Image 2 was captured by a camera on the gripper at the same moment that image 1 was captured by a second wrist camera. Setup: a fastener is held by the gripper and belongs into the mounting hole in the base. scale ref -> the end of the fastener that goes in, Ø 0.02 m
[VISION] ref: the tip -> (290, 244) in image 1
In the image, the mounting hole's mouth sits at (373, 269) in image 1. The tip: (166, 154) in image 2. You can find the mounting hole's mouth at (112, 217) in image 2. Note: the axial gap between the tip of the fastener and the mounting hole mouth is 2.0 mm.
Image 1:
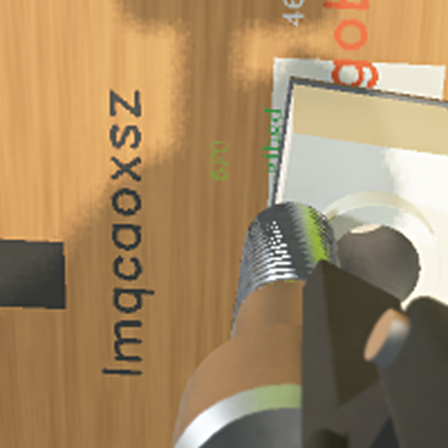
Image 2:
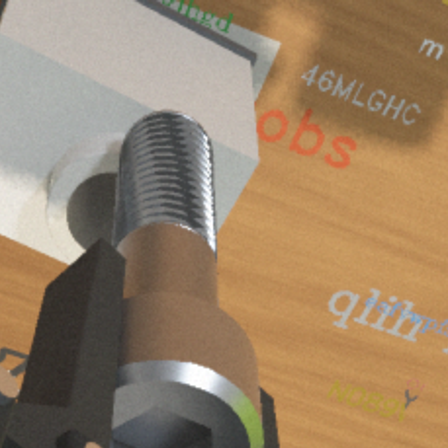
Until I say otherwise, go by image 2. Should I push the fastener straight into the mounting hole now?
Not yet. Shift the fastener 10 mm left and 16 mm away from the camera. Then guide it straight in.
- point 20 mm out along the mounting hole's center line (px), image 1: (379, 304)
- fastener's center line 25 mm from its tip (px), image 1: (289, 285)
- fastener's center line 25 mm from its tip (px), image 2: (165, 211)
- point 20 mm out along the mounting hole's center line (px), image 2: (107, 262)
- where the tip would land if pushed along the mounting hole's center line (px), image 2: (166, 150)
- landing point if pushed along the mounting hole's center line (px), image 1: (290, 241)
